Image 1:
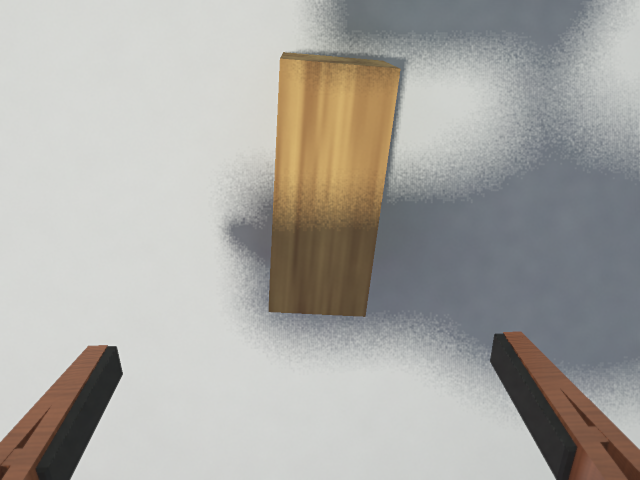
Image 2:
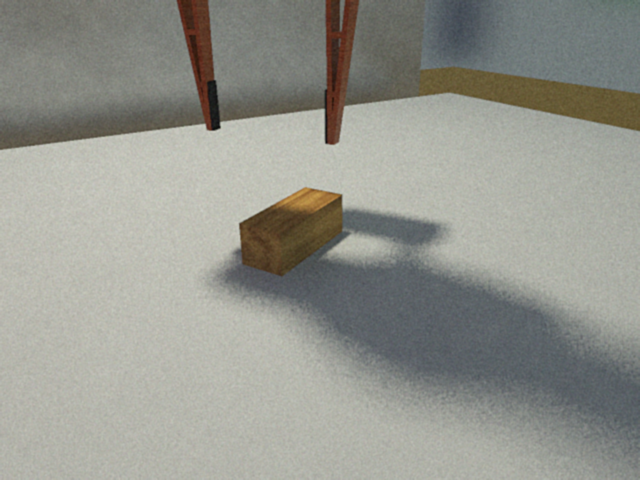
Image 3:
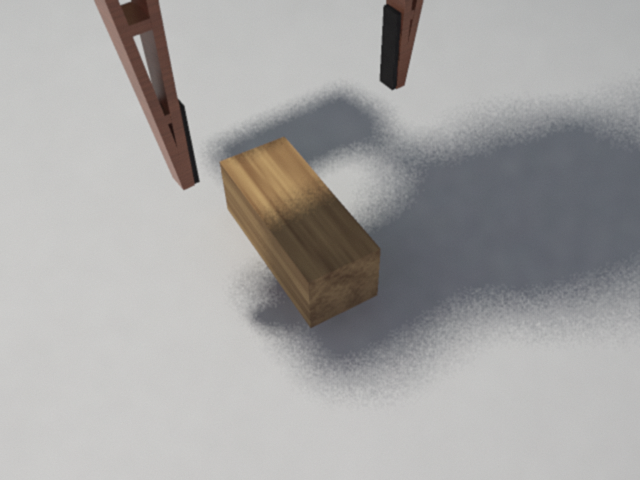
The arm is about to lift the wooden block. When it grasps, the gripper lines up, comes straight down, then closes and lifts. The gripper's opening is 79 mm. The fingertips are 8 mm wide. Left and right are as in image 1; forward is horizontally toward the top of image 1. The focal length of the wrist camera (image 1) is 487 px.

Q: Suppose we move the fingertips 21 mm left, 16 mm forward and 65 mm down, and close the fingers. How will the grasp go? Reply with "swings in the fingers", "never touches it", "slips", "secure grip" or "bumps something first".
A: bumps something first

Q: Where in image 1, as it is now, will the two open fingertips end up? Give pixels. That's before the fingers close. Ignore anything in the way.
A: [113, 191] and [360, 185]

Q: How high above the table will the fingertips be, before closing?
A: 17 mm

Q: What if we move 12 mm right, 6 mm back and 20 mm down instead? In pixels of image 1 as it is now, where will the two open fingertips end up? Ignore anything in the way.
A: [199, 329] and [507, 319]

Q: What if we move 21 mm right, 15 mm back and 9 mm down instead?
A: [231, 383] and [554, 372]
